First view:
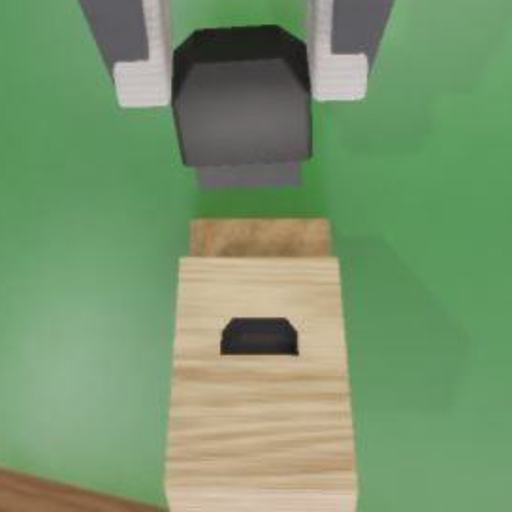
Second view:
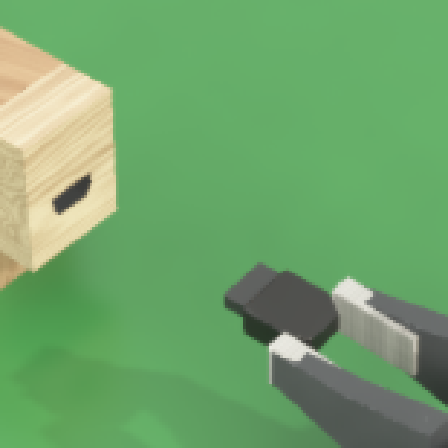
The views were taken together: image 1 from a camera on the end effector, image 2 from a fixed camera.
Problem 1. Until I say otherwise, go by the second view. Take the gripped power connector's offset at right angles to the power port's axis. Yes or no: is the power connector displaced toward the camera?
Yes
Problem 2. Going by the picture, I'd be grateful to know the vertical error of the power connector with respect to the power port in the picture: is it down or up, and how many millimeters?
Up, 2.4 mm
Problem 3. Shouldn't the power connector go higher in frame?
No
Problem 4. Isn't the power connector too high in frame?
Yes
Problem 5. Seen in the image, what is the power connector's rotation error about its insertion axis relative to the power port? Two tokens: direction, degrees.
anticlockwise 2
